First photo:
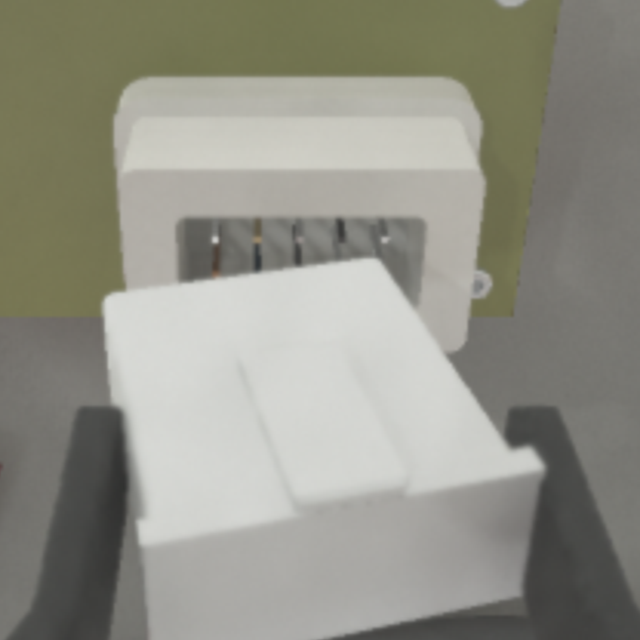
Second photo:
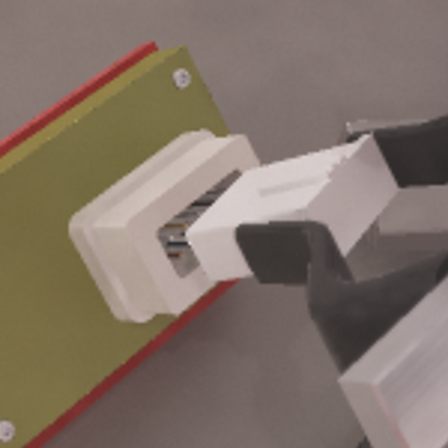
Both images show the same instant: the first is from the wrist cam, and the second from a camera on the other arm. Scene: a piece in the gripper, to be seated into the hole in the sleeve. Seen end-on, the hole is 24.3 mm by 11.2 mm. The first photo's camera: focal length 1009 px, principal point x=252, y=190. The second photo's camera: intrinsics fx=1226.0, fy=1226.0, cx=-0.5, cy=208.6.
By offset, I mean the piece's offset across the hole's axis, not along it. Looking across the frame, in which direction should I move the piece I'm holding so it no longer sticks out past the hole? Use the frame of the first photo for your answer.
To the right.
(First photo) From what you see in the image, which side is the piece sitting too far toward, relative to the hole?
The left
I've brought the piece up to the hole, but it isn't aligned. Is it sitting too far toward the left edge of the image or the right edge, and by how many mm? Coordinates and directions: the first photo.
The left edge, 5.2 mm
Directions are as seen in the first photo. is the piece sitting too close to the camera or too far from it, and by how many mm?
too close to the camera, 2.6 mm
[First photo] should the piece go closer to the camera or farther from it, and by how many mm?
farther from the camera, 2.6 mm
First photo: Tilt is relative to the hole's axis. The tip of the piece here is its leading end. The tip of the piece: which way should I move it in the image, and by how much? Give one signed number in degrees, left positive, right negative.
-14.1°
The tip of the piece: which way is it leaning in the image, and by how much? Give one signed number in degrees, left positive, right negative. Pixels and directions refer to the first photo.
14.1°
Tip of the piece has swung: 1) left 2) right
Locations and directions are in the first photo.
1
